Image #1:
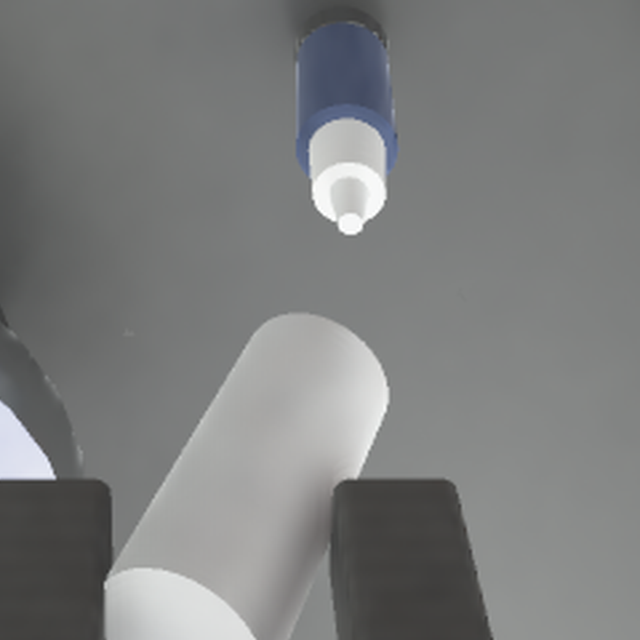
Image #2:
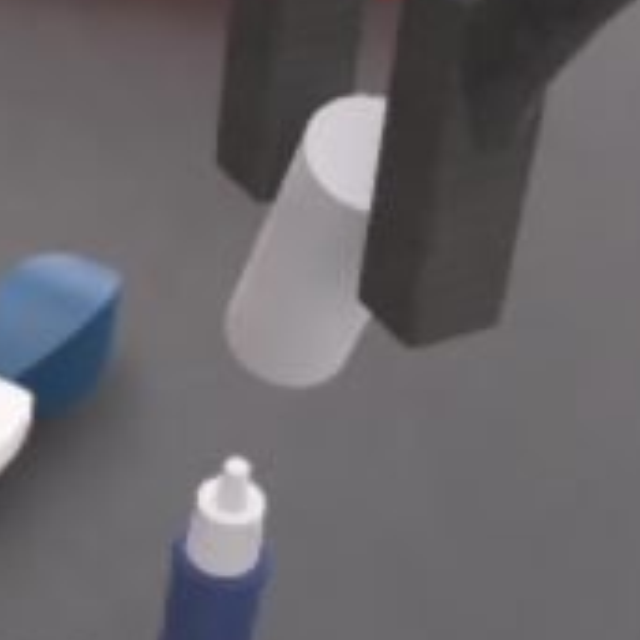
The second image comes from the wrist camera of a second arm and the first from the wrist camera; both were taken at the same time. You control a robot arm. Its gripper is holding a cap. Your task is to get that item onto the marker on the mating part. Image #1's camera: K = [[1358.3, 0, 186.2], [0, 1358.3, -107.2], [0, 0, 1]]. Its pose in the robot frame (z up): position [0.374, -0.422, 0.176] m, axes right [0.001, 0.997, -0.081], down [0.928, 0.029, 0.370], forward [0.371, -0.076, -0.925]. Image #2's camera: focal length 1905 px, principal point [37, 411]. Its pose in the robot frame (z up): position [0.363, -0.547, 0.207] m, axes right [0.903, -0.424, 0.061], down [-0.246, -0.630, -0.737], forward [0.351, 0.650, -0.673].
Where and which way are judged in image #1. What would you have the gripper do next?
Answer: Swing the cap's tail end 18 degrees right and 4 degrees away from the camera, pivoting on its leading end. Move the cap 3.8 mm right. Then guide it straight on.
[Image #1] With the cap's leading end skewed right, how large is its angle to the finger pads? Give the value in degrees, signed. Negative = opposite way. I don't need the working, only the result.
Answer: 23
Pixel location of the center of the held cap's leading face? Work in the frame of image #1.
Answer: [316, 376]
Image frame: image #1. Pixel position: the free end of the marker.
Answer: [350, 224]
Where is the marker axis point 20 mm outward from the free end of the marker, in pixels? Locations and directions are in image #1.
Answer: [356, 349]
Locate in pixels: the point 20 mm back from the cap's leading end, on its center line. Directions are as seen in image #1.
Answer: [238, 528]
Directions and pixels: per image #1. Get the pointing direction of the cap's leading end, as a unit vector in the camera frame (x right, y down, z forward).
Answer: [0.39, -0.29, 0.87]
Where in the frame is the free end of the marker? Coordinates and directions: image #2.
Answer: [237, 466]
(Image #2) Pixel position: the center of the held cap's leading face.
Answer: [286, 333]
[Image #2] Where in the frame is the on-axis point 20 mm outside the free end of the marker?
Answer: [261, 337]
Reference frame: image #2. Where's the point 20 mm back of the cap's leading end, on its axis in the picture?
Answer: [338, 228]
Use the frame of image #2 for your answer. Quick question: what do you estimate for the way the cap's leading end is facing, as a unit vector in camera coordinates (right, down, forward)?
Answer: [-0.15, 0.49, 0.86]
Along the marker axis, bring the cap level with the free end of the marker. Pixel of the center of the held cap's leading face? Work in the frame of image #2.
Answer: [256, 486]
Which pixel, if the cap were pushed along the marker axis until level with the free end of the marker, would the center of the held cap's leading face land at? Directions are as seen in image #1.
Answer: [314, 225]
